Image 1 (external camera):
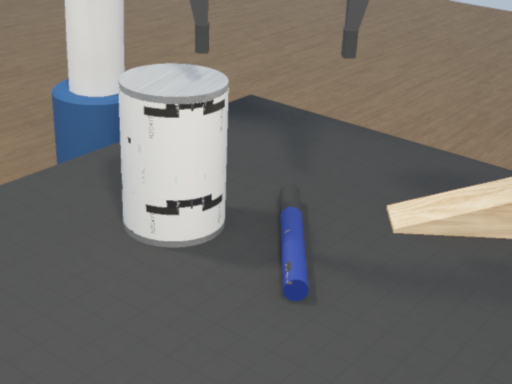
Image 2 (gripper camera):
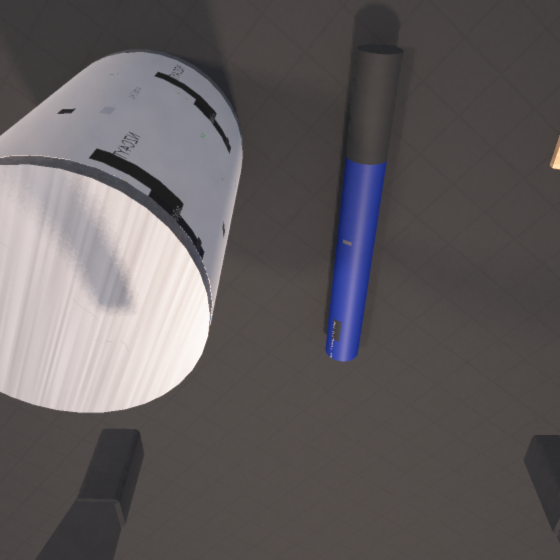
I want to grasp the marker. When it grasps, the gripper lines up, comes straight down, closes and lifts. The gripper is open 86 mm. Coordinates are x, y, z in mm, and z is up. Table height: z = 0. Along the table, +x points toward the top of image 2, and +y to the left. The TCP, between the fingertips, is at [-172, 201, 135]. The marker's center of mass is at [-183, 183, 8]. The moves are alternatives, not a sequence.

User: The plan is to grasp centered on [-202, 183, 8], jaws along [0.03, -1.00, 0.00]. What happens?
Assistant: It's held firmly, and lifts cleanly.

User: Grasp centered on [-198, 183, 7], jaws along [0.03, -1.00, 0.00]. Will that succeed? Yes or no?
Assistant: Yes

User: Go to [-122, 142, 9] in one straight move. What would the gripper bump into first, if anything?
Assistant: The can

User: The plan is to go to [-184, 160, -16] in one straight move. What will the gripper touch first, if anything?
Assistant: The can

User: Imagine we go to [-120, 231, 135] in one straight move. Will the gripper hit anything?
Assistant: No

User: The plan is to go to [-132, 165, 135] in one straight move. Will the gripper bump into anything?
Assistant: No.

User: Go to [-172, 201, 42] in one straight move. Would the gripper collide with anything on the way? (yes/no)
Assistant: yes
